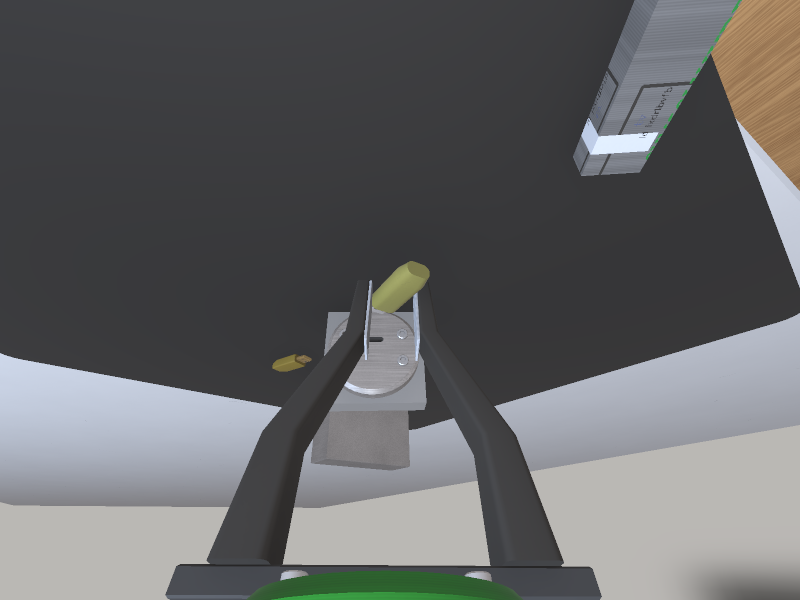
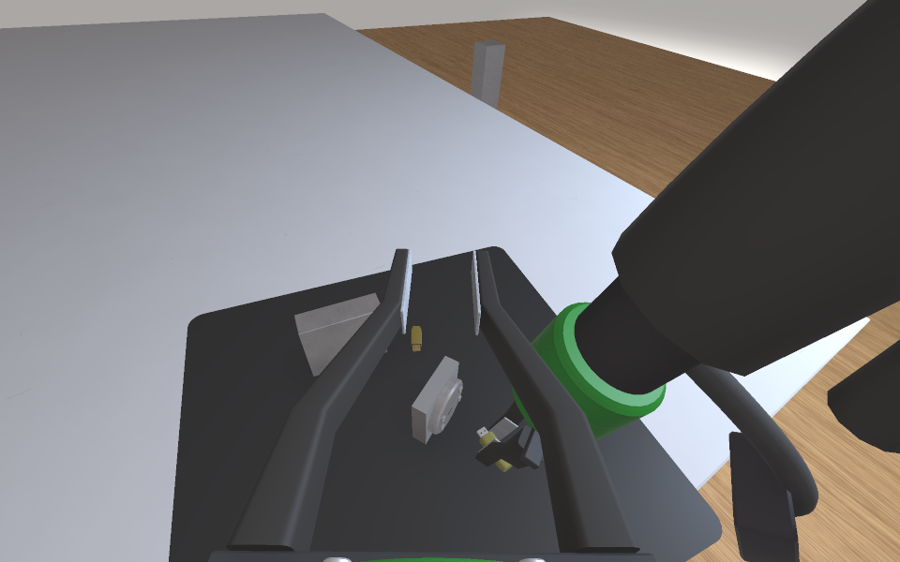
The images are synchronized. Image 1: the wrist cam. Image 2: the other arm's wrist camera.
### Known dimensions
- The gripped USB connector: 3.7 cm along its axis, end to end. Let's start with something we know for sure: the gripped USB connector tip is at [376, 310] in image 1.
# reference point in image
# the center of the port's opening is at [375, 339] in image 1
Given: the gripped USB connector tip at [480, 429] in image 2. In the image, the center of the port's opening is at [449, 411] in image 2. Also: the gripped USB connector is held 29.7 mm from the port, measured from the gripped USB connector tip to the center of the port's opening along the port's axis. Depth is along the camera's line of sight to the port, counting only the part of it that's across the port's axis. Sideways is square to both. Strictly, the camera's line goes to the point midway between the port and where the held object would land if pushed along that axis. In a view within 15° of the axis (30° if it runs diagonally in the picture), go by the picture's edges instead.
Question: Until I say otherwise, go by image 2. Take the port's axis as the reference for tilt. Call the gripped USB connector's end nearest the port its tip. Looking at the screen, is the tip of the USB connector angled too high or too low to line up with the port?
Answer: Too high
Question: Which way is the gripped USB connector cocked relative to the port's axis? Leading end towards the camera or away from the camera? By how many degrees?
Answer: 15° away
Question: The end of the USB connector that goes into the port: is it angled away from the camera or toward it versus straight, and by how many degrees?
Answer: Away from the camera, 15°
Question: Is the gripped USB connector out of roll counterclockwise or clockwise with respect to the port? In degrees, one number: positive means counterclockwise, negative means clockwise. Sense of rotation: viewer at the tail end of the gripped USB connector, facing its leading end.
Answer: -2
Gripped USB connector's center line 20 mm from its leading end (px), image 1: [397, 290]
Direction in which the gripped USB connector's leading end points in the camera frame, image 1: [-0.50, 0.43, 0.75]
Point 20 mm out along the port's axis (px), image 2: [470, 422]
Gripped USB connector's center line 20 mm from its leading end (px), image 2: [495, 449]
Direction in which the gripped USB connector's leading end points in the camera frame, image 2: [-0.55, -0.57, 0.61]
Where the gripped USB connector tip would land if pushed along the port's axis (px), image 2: [449, 412]
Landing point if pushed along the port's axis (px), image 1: [377, 339]
